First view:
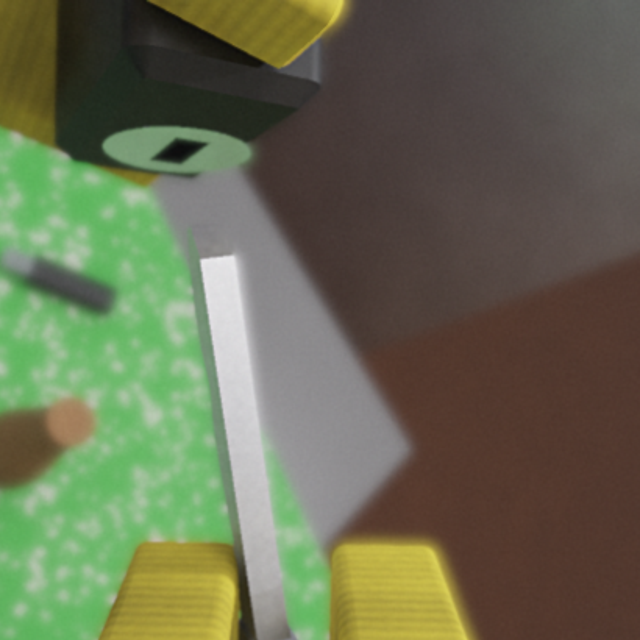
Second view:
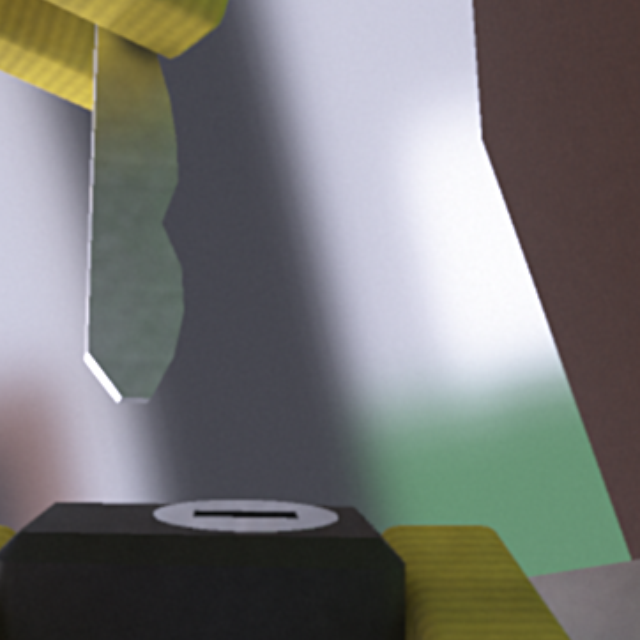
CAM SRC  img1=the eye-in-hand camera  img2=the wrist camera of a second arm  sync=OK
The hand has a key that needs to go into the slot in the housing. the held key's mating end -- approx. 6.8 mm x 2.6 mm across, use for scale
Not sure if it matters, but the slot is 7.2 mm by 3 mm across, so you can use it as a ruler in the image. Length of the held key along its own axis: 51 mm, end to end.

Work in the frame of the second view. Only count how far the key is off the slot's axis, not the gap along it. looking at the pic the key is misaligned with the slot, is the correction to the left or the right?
to the right
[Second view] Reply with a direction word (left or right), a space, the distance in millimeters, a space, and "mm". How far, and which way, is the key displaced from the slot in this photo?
left 7.9 mm
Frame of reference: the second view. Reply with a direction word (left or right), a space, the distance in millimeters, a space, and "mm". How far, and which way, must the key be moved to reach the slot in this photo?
right 7.9 mm
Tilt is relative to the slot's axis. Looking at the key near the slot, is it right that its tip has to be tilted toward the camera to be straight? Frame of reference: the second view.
No
